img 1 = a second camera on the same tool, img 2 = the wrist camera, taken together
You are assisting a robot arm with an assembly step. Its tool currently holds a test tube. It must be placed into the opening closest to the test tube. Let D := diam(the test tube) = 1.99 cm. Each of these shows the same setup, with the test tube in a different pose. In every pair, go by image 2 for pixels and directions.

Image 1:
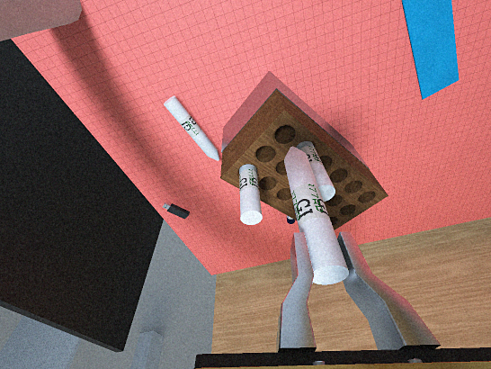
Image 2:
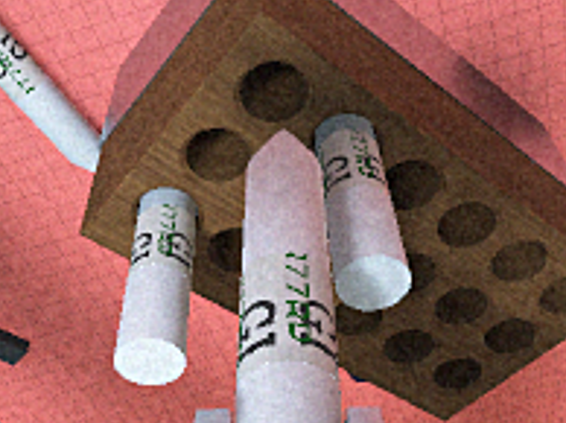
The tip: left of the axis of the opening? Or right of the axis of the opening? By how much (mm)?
Right, 1.8 mm
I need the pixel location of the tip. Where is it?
[283, 137]

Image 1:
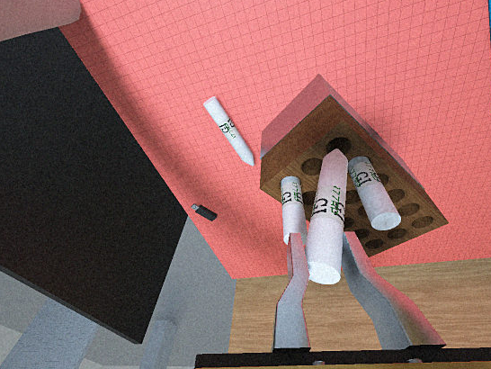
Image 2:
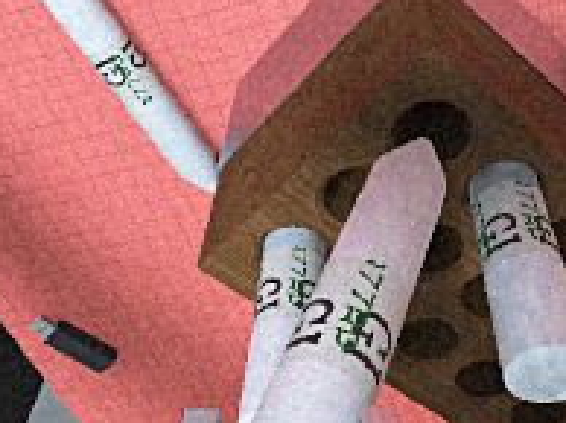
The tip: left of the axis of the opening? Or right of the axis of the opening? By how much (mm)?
Left, 2.6 mm
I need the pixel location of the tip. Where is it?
[423, 145]

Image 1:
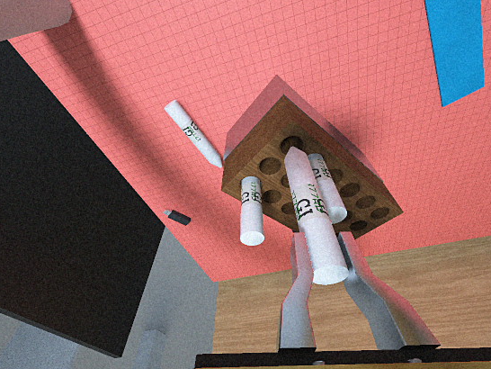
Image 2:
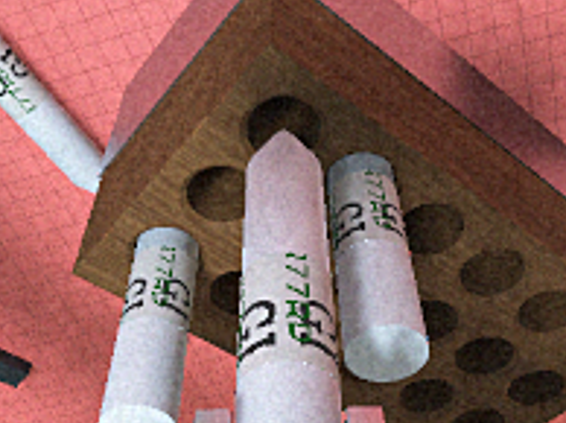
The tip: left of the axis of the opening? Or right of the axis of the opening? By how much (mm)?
0.0 mm
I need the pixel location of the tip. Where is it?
[283, 137]

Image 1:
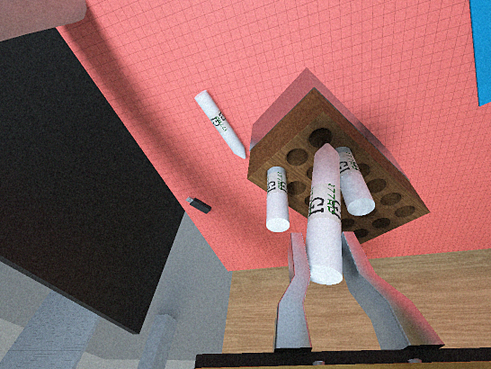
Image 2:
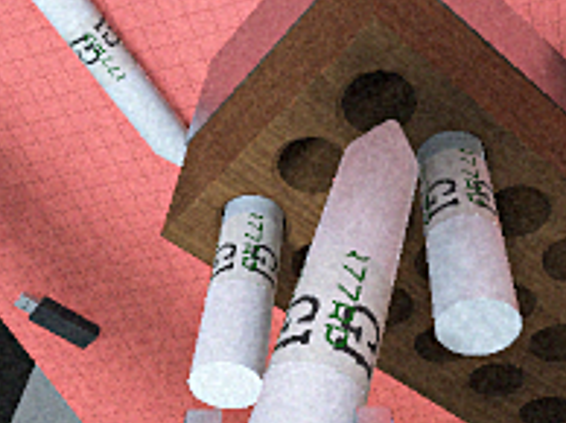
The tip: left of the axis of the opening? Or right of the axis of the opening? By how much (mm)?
Right, 3.1 mm
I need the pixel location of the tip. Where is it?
[391, 127]

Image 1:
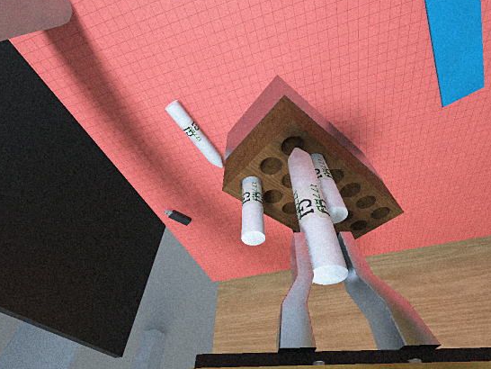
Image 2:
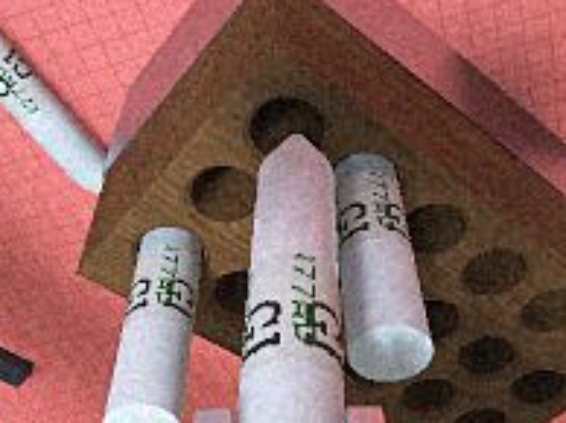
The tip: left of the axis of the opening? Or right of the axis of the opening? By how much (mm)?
Right, 2.6 mm
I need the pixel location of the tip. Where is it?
[296, 141]
